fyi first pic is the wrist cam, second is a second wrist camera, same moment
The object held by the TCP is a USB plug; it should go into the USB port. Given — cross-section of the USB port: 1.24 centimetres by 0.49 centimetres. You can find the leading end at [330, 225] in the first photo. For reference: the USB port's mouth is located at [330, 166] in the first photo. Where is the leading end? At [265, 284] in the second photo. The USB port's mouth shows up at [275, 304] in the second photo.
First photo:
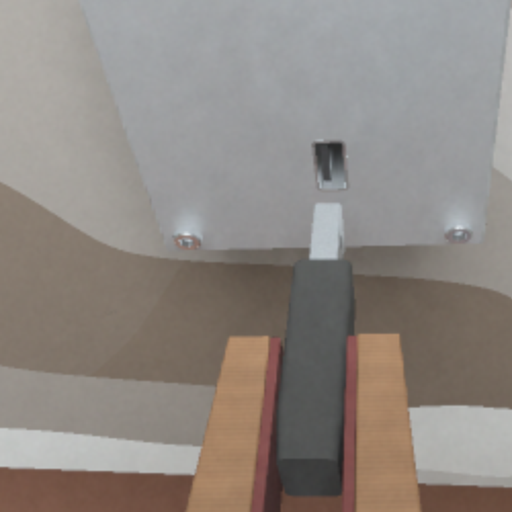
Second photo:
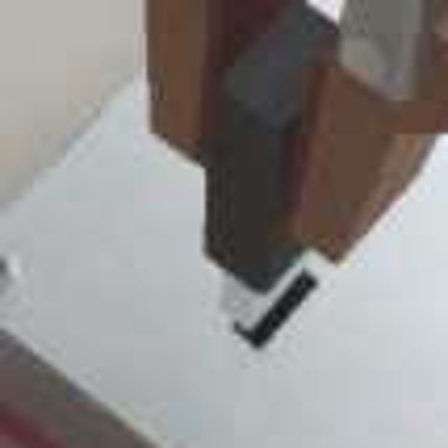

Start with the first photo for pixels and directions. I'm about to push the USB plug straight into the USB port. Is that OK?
Not yet. Move the USB plug 3.4 mm nearer to the camera. Then slide it straight in.
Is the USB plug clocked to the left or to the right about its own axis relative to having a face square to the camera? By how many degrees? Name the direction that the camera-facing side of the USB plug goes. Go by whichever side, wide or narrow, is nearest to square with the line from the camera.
left, 7 degrees
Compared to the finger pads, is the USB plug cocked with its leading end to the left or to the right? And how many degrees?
right, 1 degree
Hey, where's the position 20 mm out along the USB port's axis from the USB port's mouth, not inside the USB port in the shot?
[326, 257]
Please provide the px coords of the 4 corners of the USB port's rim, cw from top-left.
[314, 142], [342, 142], [346, 188], [319, 189]
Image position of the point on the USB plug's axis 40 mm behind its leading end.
[312, 456]
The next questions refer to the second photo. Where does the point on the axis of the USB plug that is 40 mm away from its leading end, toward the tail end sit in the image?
[288, 81]
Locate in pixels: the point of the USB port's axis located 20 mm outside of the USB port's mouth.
[289, 225]
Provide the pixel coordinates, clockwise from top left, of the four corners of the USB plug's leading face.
[281, 239], [311, 260], [248, 331], [218, 309]
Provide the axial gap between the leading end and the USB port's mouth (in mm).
10.7 mm
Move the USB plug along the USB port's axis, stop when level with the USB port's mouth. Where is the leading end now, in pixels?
[258, 324]
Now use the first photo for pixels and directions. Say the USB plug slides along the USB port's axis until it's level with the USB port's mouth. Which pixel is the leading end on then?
[332, 179]
